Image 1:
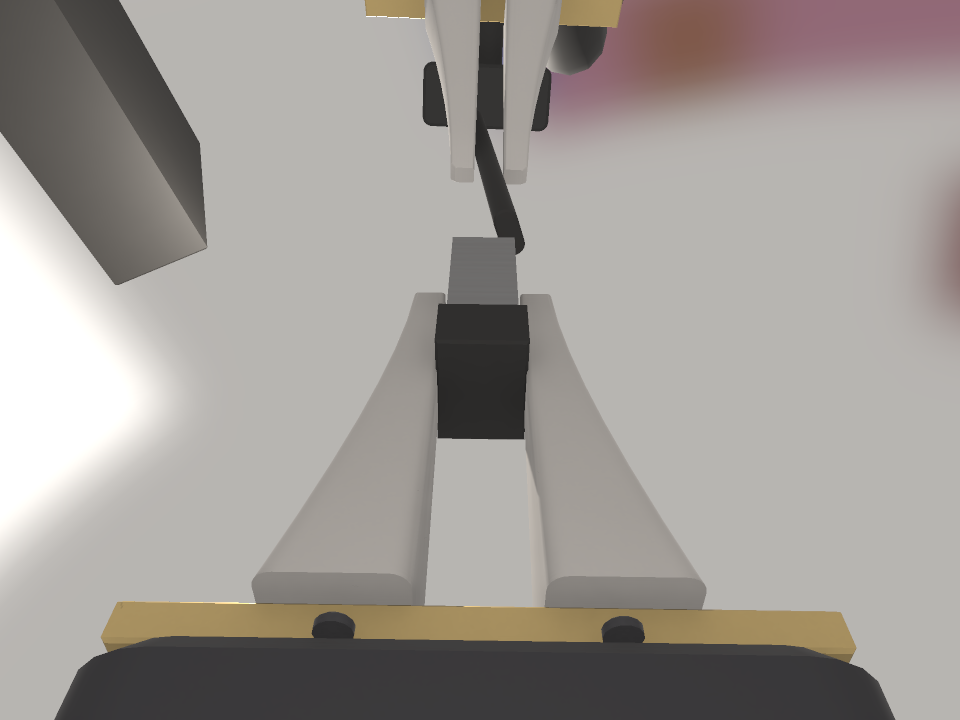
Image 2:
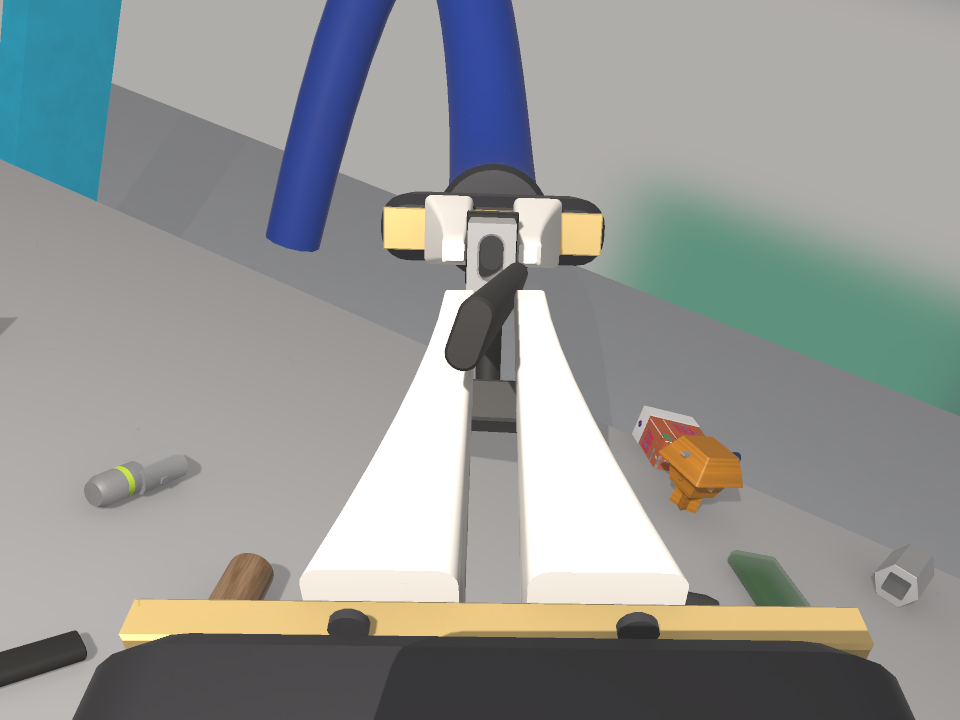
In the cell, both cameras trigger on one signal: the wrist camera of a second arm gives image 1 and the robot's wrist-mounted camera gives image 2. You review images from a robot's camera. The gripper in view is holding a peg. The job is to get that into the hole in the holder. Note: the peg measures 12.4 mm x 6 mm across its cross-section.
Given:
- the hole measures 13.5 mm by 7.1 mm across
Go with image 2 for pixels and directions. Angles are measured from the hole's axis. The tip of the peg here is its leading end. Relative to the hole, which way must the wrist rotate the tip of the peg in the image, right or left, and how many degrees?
Left, 5.6 degrees

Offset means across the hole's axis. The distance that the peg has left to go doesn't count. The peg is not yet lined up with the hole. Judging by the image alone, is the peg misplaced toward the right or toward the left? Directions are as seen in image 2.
Toward the right

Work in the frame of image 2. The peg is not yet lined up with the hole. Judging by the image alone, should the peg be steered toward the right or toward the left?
Toward the left

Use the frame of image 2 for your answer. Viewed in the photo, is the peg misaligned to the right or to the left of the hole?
Right

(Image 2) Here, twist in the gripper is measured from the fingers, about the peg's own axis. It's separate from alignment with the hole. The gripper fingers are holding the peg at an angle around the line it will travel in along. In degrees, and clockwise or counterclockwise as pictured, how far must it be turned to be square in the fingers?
19.5 degrees, counterclockwise

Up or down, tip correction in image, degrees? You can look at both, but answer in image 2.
Up 3.0°

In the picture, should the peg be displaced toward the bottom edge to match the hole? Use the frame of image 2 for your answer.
No

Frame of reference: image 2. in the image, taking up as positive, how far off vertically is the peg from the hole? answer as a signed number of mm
-5.5 mm

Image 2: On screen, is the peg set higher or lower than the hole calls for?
lower

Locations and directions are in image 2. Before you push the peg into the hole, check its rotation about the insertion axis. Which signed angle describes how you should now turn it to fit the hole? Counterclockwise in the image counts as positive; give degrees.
+17.6°

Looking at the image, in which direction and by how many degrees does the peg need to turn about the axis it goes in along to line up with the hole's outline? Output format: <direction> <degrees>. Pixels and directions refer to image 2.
counterclockwise 17.6

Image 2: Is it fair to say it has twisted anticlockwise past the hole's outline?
No
